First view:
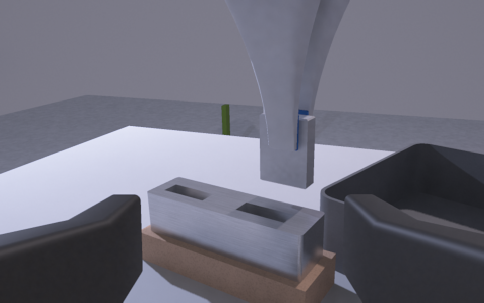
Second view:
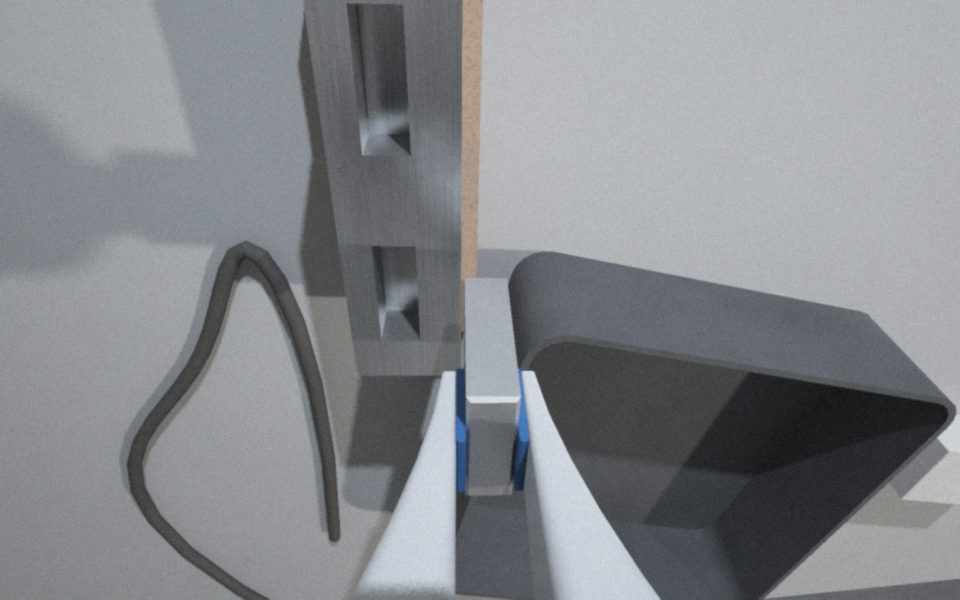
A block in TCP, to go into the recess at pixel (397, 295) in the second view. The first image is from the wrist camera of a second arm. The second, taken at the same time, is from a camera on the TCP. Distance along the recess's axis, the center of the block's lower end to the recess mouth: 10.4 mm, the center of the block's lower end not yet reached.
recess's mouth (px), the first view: [264, 212]
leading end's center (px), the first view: [286, 182]
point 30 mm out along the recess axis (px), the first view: [263, 162]
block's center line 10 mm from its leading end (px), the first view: [286, 166]
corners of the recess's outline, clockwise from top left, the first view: [235, 209], [246, 202], [293, 214], [284, 222]
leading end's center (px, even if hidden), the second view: [484, 324]
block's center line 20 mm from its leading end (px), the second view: [486, 377]
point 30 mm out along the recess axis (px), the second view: [386, 371]
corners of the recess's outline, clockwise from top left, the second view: [371, 246], [415, 246], [420, 339], [381, 339]
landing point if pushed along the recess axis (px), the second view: [482, 301]
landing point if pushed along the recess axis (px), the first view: [286, 198]
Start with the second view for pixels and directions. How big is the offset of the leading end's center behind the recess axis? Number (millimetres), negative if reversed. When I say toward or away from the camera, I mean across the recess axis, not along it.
0.6
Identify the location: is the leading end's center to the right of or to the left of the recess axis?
right
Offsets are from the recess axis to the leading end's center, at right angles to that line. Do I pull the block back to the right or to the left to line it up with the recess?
left
